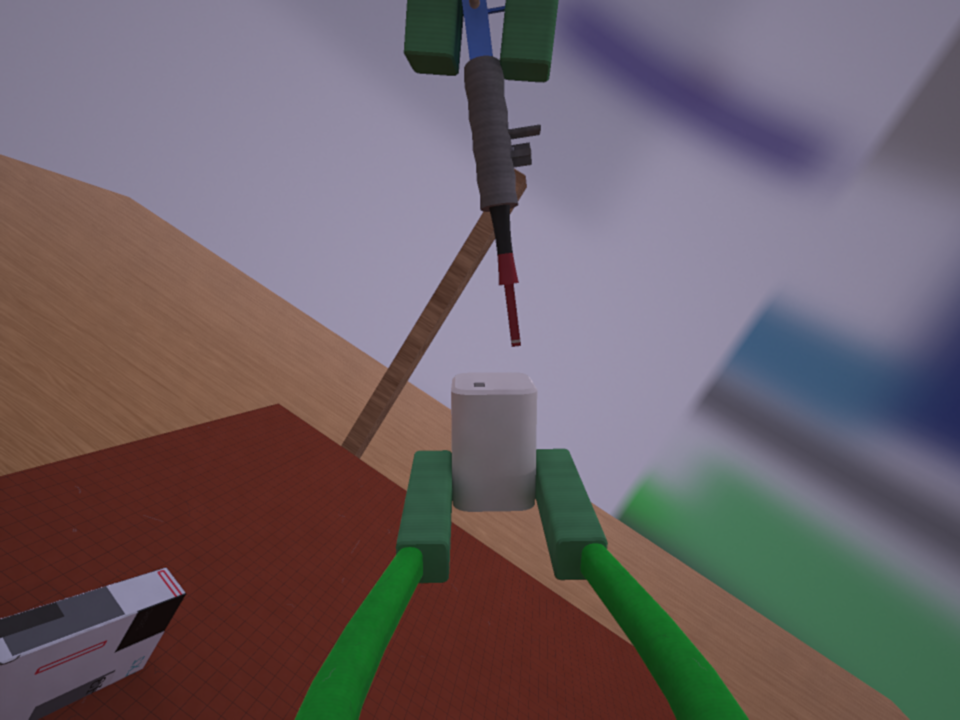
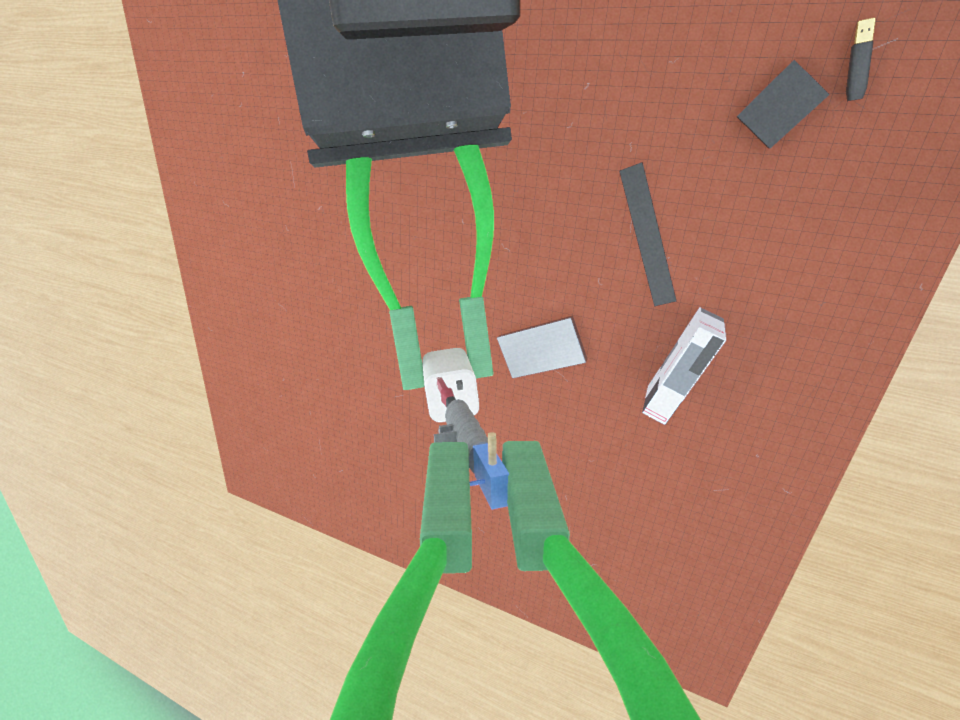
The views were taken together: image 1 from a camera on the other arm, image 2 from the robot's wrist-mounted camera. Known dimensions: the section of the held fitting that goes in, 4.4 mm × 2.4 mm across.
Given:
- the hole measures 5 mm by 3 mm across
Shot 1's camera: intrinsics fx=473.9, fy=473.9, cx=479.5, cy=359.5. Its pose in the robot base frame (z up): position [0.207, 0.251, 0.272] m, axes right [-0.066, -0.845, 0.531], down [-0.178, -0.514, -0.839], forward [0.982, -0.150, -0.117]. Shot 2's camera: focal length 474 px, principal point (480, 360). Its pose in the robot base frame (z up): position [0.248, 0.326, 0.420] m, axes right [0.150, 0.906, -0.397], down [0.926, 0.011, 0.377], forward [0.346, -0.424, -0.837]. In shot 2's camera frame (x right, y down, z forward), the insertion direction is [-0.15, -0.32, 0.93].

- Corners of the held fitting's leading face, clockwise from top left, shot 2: (436, 377), (441, 376), (442, 386), (436, 387)
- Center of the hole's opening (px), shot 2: (459, 385)
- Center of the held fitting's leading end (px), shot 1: (516, 345)
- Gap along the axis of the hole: 12 mm
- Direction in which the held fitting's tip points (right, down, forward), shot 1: [0.13, 0.98, 0.17]
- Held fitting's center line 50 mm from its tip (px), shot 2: (470, 437)
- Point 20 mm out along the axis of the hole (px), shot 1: (479, 309)
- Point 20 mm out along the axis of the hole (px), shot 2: (465, 403)
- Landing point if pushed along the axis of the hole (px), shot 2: (437, 371)

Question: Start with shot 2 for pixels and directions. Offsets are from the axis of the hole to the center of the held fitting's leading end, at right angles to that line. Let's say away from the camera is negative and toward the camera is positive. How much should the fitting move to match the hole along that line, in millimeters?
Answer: -9 mm

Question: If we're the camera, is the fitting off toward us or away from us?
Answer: toward us

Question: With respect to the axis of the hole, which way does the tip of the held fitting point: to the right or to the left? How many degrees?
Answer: Left, 7°

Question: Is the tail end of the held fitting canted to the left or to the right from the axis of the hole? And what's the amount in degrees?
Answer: Right, 7°
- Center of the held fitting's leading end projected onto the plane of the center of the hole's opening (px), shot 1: (515, 391)

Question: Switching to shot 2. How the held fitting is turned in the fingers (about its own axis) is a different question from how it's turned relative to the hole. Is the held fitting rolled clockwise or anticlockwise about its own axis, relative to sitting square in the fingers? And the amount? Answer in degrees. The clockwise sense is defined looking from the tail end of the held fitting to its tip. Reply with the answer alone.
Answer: Anticlockwise, 2°
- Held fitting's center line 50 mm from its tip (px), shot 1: (490, 130)
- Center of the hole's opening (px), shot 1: (479, 384)
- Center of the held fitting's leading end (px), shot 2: (439, 381)
